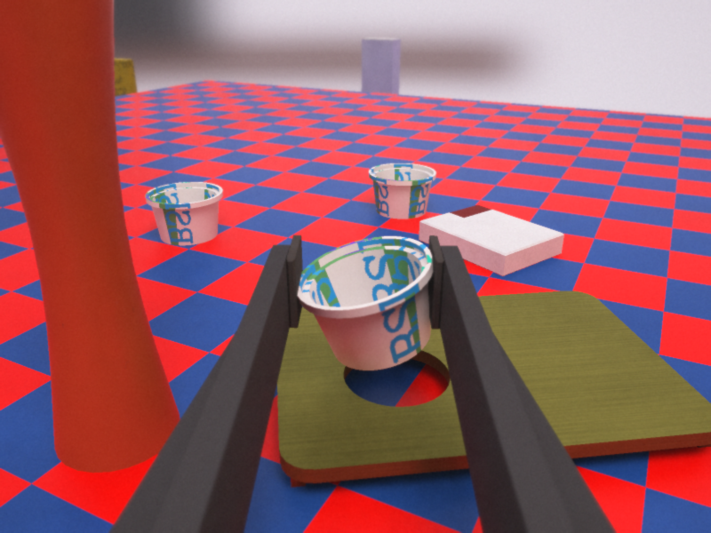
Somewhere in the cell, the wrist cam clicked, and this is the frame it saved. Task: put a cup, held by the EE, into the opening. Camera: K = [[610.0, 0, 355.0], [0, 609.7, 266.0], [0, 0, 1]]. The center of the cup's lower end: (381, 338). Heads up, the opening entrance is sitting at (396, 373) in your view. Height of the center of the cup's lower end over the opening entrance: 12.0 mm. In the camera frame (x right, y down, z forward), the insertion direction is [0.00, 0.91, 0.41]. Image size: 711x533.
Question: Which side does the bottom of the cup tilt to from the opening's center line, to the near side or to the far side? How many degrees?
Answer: 5° to the far side

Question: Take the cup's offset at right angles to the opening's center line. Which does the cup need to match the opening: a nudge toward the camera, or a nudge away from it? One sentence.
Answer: It needs a nudge away from the camera.

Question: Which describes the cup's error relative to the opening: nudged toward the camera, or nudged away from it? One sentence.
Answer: It's nudged toward the camera.

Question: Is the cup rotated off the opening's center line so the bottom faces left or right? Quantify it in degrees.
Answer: 14° right

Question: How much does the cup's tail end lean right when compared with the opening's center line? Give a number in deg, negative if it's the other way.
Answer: -14

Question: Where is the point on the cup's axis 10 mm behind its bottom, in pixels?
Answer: (371, 302)

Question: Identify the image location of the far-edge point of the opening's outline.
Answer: (396, 345)

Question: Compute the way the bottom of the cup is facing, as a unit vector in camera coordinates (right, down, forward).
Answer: [0.24, 0.85, 0.46]

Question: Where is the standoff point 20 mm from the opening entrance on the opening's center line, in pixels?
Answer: (398, 300)

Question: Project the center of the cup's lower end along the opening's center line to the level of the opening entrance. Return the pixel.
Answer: (380, 381)
